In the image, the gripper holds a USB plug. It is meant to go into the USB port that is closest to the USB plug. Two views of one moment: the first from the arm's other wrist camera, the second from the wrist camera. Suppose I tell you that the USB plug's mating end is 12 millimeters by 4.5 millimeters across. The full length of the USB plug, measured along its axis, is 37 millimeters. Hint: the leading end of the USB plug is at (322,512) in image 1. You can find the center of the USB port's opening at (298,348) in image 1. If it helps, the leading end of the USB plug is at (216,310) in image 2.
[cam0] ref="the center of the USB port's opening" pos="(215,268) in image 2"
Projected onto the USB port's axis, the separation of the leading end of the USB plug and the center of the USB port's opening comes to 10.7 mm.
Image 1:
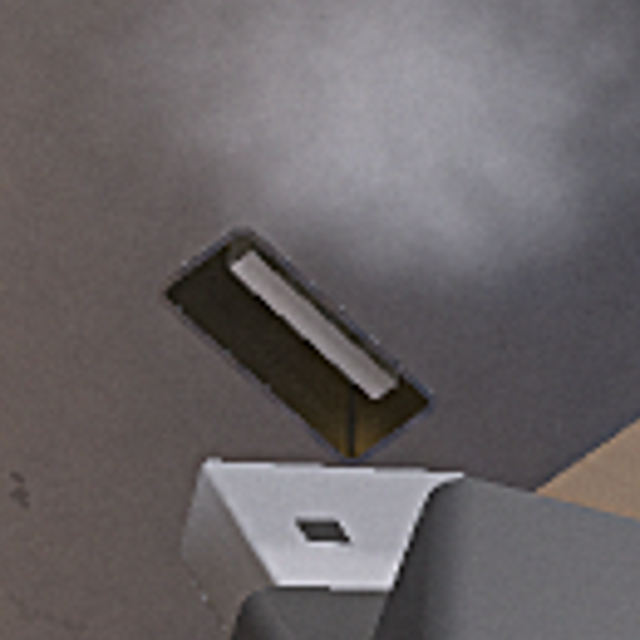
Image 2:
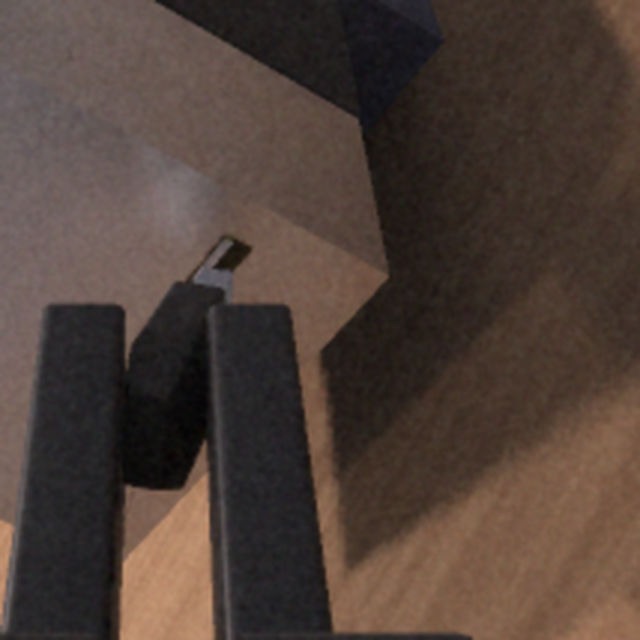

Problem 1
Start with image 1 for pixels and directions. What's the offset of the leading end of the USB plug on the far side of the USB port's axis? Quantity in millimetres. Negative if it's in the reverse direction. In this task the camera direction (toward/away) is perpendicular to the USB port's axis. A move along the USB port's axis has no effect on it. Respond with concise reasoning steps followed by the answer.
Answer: Image 1: tip at (322,512), USB port at (298,348)
Image 2: tip at (216,310), USB port at (215,268)
Let g be the gap along the axis, d the offset away from image 1's camera, and s the offset to the right in image 1
s ≈ 1.4 mm
In image 1 it looks 6.7 mm out along the axis: 0.6 g + 0.8 d - 0.01 s = 6.7
In image 2 it looks 5.6 mm out along the axis: 0.63 g - 0.17 d - 0.76 s = 5.6
Solving: g = 10.7 mm, d = 0.4 mm
So: +0.4
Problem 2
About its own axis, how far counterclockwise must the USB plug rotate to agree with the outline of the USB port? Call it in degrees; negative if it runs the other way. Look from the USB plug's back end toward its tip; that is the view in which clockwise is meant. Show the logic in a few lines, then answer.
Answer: Across its tip, its midline runs from (188,506) to (452,517)
Matched to the USB port, that would run from (227,438) to (414,583)
So it's rolled about 32° counterclockwise
So: -32
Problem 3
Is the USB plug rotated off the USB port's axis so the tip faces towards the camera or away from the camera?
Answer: away
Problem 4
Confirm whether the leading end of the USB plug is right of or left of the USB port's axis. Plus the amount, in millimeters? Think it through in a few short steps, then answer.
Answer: Tip at (322,512), USB port at (298,348)
Gap along the axis ≈ 10.7 mm
Pushed straight in, it lands at (329,355)
Its miss has a component of 31.7 px right
Scale that way ≈ 22.72 px/mm
Offset = 31.7 / 22.72 = 1.4 mm
So: 1.4 mm right
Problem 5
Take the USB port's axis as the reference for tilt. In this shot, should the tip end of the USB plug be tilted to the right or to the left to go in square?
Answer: It should be tilted to the right.
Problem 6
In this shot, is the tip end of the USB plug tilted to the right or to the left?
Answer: It's tilted to the left.
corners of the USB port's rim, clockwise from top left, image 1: (160,292), (243,230), (433,403), (350,462)
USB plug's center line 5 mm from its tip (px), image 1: (363,573)
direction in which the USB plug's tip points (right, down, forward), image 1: [-0.39, -0.33, 0.86]
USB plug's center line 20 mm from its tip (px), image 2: (181,372)
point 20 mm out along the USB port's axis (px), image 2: (215,365)
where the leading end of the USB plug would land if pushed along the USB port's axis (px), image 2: (216,261)
